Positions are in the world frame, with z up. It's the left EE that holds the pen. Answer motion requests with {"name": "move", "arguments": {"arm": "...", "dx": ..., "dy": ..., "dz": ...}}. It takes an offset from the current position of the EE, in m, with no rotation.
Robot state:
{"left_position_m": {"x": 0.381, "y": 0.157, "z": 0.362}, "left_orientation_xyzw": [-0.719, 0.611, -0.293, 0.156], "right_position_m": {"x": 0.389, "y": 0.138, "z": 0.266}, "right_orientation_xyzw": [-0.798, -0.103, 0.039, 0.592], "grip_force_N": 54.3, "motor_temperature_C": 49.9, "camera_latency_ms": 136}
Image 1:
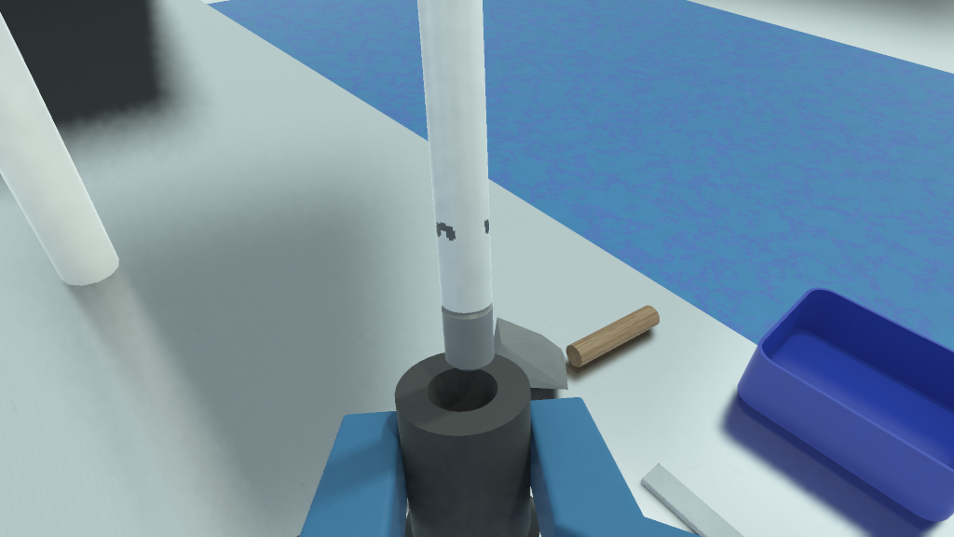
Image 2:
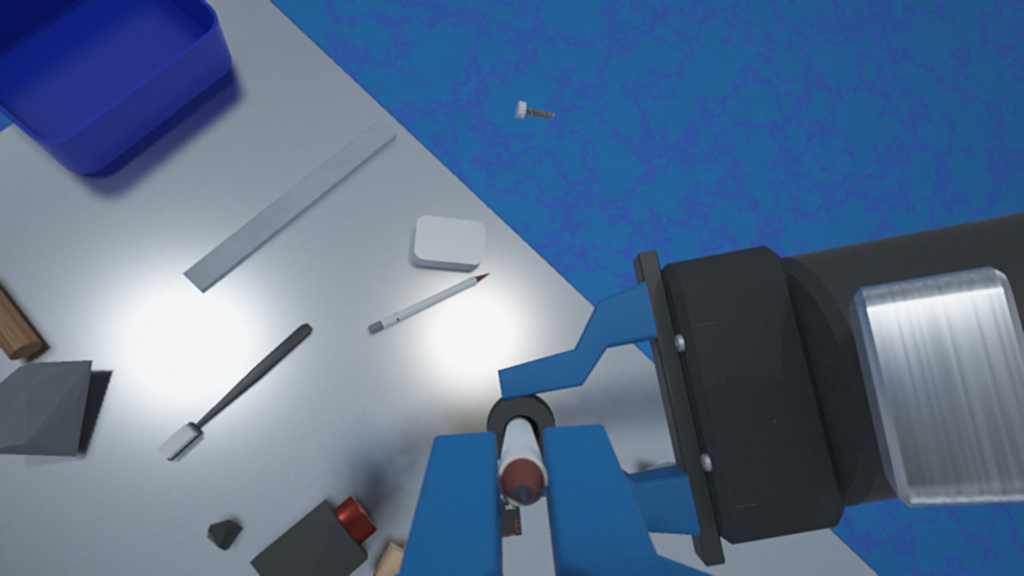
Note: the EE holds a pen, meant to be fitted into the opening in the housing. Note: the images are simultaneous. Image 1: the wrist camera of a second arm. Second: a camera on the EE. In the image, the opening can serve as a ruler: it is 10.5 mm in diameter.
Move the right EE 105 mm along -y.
{"name": "move", "arguments": {"arm": "right", "dx": 0.000, "dy": -0.105, "dz": 0.000}}
